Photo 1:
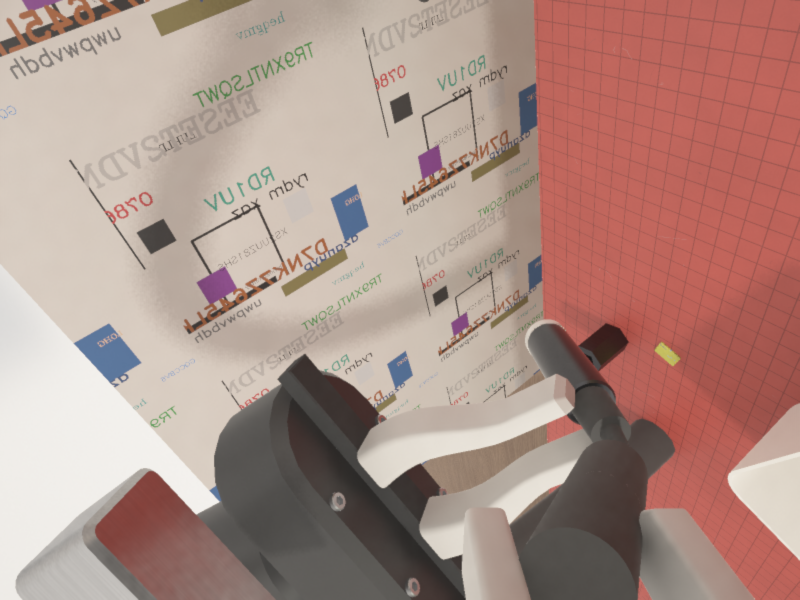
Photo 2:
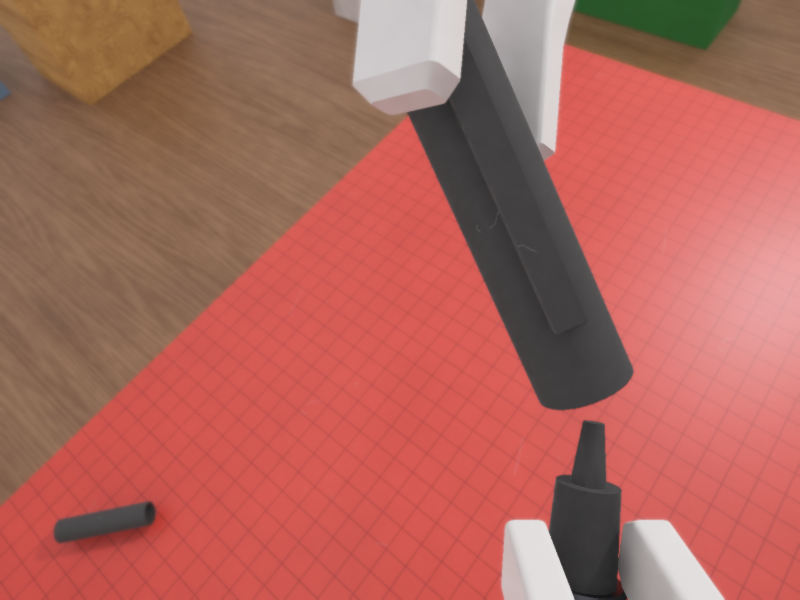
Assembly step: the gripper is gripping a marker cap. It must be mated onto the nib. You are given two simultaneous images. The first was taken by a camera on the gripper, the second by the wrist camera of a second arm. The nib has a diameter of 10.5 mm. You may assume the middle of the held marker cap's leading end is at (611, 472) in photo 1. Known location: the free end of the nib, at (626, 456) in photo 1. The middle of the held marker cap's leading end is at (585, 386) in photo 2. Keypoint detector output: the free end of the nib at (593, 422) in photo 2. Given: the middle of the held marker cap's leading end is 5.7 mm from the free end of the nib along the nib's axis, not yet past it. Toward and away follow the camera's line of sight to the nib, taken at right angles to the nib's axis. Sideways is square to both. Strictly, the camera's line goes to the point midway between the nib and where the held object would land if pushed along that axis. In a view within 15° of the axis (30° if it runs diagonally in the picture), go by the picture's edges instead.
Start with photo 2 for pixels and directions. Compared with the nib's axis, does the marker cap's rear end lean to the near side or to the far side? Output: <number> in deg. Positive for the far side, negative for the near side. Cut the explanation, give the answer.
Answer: -20.9
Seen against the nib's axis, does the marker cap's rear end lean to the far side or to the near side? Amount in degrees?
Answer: near side, 20.9 deg
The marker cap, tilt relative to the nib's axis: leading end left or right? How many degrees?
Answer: right, 26.1 deg
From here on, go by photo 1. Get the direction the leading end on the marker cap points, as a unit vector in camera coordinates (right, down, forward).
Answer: [0.43, 0.04, 0.90]
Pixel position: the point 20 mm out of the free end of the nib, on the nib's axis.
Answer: (670, 520)
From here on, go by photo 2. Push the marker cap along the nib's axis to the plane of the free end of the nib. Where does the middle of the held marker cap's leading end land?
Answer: (581, 425)
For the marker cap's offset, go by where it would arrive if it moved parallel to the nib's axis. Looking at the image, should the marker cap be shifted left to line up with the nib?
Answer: No
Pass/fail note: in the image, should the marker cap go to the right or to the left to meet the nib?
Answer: To the right
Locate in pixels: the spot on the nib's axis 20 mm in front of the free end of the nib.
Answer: (605, 291)
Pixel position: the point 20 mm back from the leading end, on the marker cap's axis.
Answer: (529, 260)
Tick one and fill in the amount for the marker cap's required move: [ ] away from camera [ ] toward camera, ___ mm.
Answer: Away from camera, 5.2 mm
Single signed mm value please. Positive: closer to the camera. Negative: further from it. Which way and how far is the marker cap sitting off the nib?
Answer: 5.2
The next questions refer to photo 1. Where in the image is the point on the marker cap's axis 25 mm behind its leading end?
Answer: (599, 509)
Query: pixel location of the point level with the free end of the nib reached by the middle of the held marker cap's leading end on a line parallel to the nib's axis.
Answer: (602, 456)
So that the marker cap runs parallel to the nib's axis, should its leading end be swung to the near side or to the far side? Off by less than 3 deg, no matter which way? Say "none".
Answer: near side
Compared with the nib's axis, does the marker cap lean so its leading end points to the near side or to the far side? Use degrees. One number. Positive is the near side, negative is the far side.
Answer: -31.4
